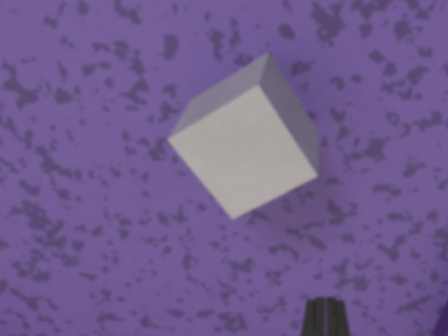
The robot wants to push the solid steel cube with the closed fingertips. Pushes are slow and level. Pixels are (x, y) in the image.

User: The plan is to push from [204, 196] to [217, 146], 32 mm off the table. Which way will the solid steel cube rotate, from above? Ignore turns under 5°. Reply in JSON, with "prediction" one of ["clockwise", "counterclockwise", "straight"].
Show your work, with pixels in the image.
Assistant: In the image, it goes mostly up.
The center of mass is at [250, 135]. Projected to the push's height, it's at [249, 141].
The push's line passes left of the center of mass.
Pushing up, left of the center of mass, turns it clockwise.
Answer: {"prediction": "clockwise"}
